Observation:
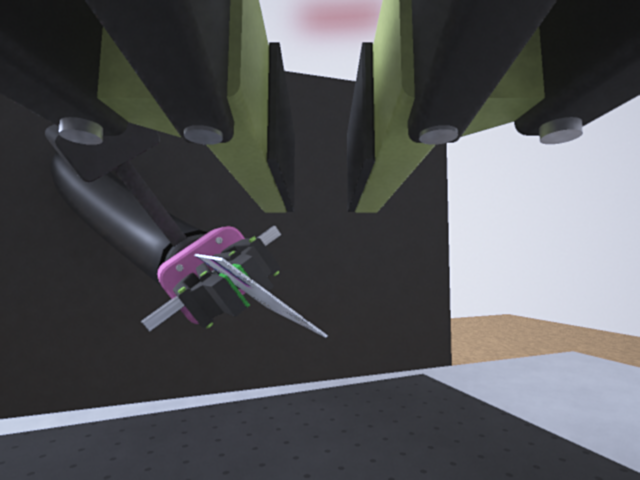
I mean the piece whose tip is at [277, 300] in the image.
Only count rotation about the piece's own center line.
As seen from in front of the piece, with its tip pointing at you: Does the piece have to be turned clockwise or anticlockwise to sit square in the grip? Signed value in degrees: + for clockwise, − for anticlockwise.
17.0
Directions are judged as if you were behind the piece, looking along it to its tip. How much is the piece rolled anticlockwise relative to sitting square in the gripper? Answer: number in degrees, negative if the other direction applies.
-17.0
